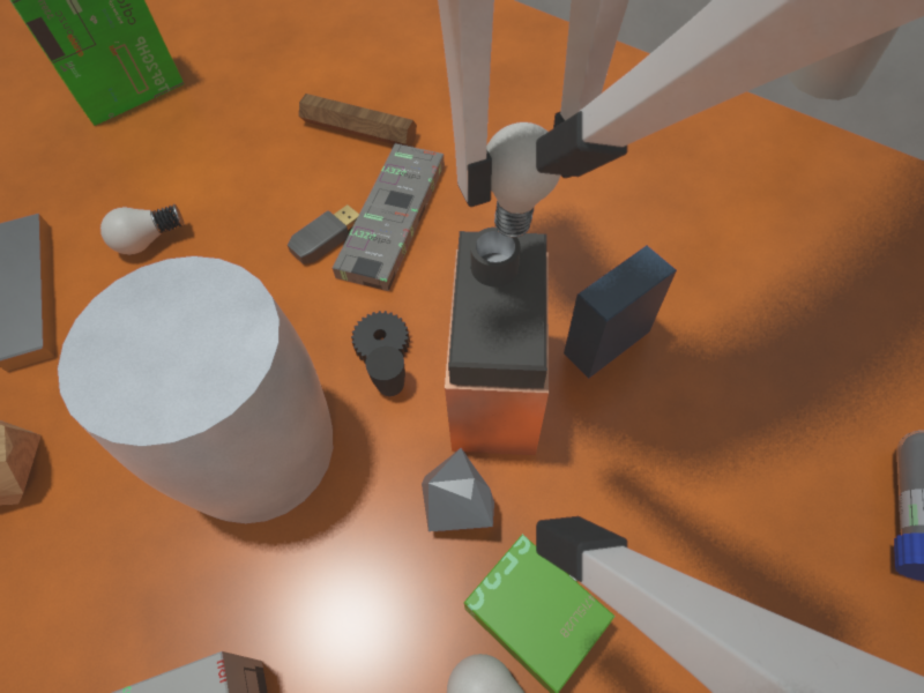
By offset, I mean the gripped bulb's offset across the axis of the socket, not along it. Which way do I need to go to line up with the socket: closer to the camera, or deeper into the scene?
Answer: Closer to the camera.
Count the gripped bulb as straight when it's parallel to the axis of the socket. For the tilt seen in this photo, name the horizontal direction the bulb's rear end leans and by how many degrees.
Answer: Right, 4°
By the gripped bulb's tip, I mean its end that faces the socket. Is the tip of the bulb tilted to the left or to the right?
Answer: The tip is tilted to the left.
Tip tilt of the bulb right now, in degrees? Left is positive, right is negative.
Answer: +4°
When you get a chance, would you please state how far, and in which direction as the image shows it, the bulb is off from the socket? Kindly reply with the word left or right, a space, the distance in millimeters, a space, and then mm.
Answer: right 6.0 mm
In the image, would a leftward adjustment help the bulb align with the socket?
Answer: Yes
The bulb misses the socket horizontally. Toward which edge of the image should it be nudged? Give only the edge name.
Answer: left
